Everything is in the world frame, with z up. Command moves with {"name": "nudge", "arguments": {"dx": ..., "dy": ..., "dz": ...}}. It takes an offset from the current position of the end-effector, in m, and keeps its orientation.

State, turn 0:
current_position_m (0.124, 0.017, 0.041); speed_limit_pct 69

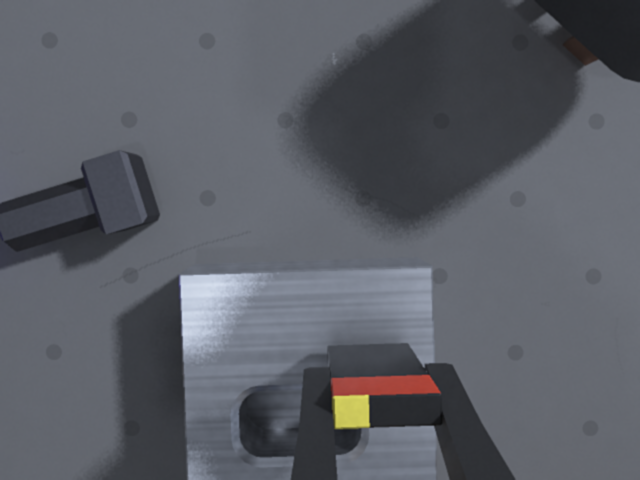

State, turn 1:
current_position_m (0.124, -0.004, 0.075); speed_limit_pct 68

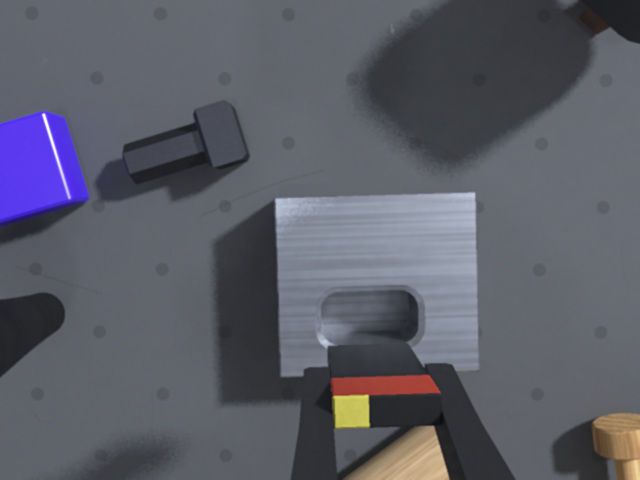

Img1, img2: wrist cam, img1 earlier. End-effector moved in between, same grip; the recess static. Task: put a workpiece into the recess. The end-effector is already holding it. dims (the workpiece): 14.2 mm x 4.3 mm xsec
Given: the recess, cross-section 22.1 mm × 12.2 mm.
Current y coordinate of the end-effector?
-0.004
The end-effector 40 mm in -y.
{"name": "nudge", "arguments": {"dx": 0.000, "dy": -0.040, "dz": 0.000}}
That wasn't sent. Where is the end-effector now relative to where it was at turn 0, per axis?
(0.000, -0.021, 0.034)
